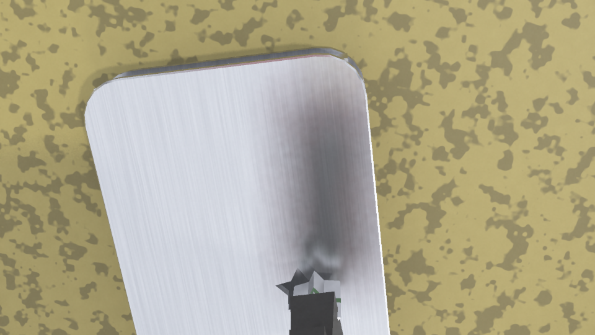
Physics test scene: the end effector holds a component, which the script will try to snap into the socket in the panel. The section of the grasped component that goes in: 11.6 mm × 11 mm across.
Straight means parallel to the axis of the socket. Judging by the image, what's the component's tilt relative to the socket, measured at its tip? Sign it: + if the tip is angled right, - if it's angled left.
-2°
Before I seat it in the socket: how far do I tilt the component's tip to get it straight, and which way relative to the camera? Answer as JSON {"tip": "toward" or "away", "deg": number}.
{"tip": "away", "deg": 9}
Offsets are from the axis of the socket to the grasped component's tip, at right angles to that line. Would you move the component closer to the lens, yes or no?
No
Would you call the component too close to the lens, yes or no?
Yes
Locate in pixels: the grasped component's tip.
(318, 289)
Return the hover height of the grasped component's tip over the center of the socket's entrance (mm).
3.1
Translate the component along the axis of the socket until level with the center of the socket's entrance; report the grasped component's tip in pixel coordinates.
(318, 282)
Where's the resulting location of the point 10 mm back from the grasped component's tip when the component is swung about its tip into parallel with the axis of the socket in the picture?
(316, 311)
